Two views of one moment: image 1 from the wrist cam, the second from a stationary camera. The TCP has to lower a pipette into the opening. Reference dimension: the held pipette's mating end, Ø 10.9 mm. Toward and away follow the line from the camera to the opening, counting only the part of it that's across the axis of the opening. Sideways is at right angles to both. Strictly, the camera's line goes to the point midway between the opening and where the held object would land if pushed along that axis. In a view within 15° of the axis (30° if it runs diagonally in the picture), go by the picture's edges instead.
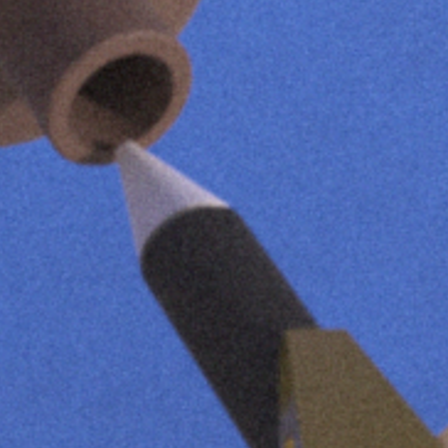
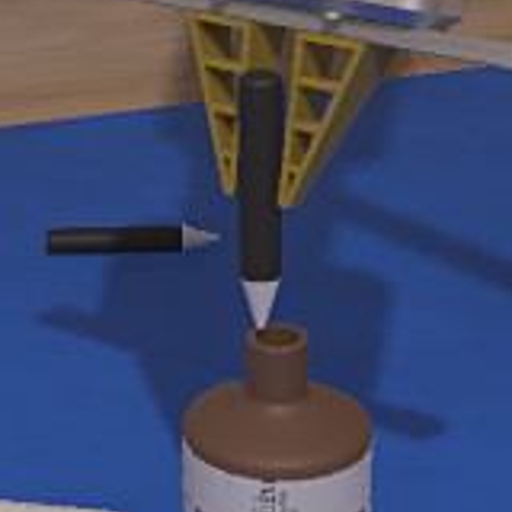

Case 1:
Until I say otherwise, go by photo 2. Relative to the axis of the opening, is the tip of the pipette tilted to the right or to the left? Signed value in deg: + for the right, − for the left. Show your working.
Tip at (260, 327)
50 mm back along its center line: (260, 157)
If it were straight, that would be at (260, 156)
The difference has a component of 0.2 px to the left
At about 3.82 px/mm, that's 0.2 / 3.82 = 0.1 mm
Its rear end leans asin(0.1 / 50) = 0° that way
Final answer: 0

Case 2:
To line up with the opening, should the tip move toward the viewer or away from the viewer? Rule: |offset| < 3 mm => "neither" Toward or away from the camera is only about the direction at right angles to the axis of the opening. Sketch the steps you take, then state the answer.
Photo 2: tip at (260, 327), opening at (277, 336)
Photo 1: tip at (125, 149), opening at (121, 103)
Let g be the gap along the axis, d the offset away from photo 2's camera, and s the offset to the right in photo 2
s ≈ -4.5 mm
In photo 2 it looks 2.4 mm out along the axis: 0.9 g + 0.44 d = 2.4
In photo 1 it looks -2.4 mm across the axis (right is positive): -1.0 d - 0.01 s = -2.4
Solving: g = 1.5 mm, d = 2.4 mm
Final answer: neither

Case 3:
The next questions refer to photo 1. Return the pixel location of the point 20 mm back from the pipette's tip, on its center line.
(209, 274)

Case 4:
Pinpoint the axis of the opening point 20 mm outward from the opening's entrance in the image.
(206, 227)

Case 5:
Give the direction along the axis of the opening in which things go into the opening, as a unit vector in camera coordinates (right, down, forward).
[-0.35, -0.75, 0.56]

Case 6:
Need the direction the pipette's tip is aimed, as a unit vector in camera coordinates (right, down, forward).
[-0.36, -0.75, 0.56]

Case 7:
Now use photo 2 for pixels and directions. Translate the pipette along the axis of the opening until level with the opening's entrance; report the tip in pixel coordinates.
(260, 332)

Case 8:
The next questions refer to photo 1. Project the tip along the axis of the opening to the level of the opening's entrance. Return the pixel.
(119, 141)
